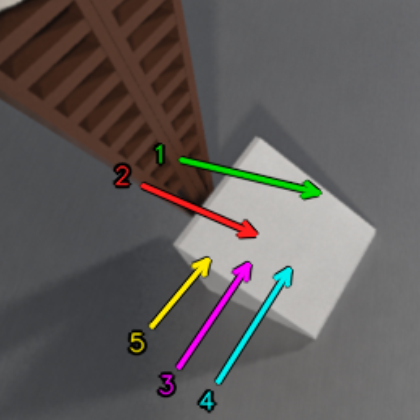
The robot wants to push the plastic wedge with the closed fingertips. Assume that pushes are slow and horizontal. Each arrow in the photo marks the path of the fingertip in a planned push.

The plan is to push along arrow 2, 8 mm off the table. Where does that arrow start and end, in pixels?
From [143, 185] to [254, 234]

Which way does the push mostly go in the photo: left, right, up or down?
right

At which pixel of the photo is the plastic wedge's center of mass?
[273, 238]

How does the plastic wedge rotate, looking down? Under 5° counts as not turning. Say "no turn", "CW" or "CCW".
no turn
